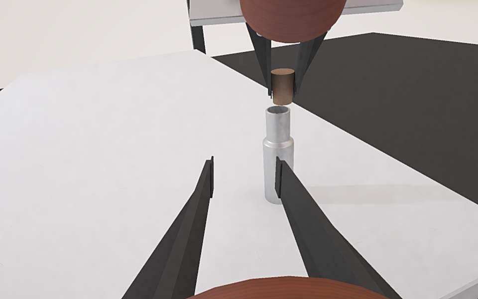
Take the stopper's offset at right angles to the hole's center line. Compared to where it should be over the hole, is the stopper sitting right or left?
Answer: right
